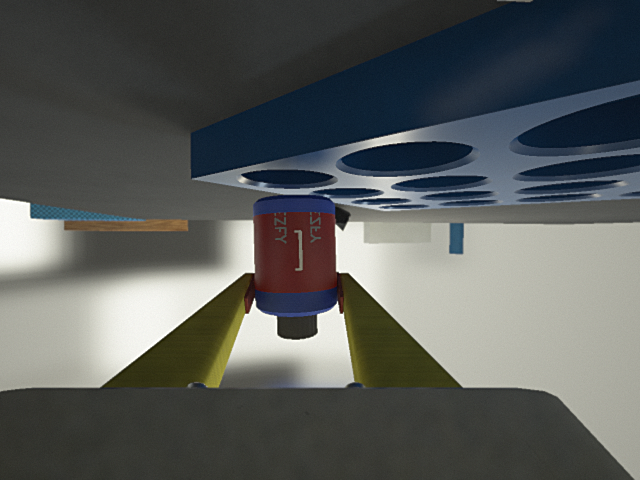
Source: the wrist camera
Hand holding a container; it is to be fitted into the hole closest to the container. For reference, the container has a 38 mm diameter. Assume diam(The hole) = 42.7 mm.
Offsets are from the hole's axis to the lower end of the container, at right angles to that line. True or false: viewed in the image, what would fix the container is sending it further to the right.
False
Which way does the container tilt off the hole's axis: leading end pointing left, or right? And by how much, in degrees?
left, 1 degree
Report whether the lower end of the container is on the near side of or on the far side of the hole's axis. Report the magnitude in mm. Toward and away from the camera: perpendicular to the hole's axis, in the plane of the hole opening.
Hard to tell from this view: probably between 2.0 mm to the near side and 9.0 mm to the far side. I'd look again from closer, or from another side.
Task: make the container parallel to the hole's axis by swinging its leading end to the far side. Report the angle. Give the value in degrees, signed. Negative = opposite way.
-2
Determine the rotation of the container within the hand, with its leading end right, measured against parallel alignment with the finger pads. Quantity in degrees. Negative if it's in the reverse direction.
-2
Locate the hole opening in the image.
[288, 180]
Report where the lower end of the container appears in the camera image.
[294, 200]
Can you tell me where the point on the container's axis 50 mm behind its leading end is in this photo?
[296, 307]
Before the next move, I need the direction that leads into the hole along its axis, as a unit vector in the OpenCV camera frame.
[0.00, -1.00, -0.02]
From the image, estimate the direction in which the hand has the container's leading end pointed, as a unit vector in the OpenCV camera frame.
[-0.03, -1.00, 0.01]
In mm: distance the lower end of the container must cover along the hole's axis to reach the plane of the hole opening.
9.2 mm
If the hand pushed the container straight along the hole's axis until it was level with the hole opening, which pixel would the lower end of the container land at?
[294, 181]
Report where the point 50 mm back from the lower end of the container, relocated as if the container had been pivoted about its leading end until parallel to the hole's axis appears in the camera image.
[294, 306]
